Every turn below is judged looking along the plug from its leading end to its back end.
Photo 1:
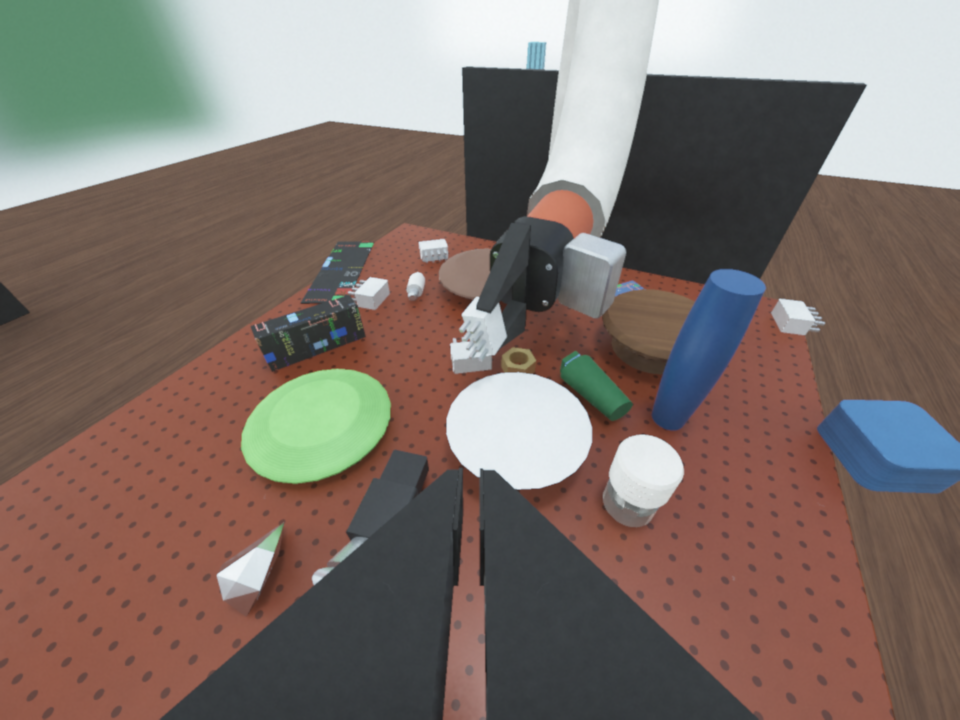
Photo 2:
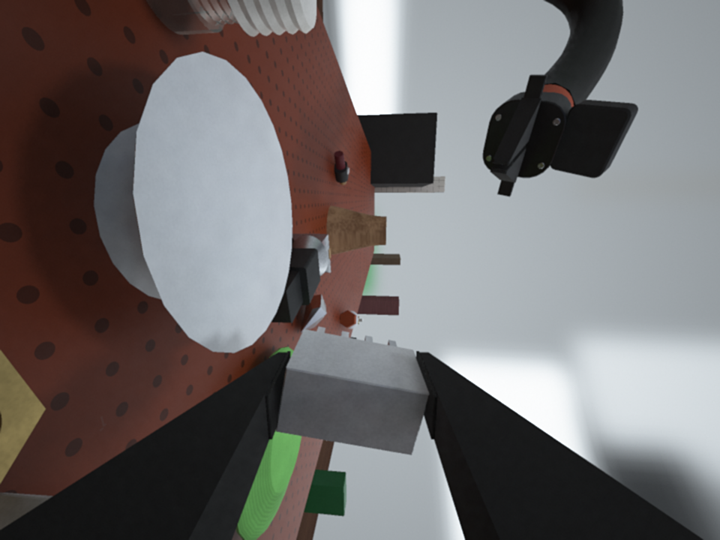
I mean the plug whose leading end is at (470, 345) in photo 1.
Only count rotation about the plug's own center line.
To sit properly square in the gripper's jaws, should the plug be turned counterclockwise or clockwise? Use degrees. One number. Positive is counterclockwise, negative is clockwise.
-12

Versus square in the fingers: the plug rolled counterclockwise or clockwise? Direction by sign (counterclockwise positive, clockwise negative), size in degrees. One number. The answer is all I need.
12
